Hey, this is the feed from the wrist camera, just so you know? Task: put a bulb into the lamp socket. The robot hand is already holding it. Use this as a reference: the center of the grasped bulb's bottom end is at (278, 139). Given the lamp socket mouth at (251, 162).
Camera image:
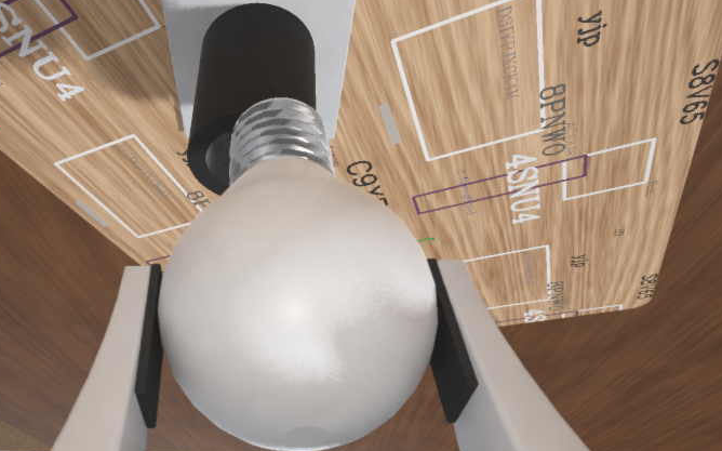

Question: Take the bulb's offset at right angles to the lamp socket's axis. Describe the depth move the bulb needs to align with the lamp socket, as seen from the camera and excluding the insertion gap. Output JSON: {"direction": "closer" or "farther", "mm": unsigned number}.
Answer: {"direction": "farther", "mm": 16}
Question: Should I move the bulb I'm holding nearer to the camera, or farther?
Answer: I should move it farther.
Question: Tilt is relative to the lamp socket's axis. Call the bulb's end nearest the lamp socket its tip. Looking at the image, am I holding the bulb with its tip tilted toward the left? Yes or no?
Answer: Yes
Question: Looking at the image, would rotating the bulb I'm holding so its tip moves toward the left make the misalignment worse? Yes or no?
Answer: Yes
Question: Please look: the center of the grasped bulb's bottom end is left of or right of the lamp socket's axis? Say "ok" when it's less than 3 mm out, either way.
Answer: right
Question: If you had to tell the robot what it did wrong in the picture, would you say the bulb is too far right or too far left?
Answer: I'd say it's too far right.
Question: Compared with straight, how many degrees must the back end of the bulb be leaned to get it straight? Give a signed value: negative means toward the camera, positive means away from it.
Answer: +11.2°
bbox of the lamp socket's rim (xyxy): [206, 128, 297, 191]
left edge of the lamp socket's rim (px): (206, 160)
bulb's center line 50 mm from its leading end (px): (291, 281)
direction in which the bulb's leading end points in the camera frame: [-0.01, -0.75, 0.66]
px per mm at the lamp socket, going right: 3.4
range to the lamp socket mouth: 16.4 cm
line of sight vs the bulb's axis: 34.4°
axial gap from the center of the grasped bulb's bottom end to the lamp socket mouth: 6 mm
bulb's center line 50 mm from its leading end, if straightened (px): (273, 307)
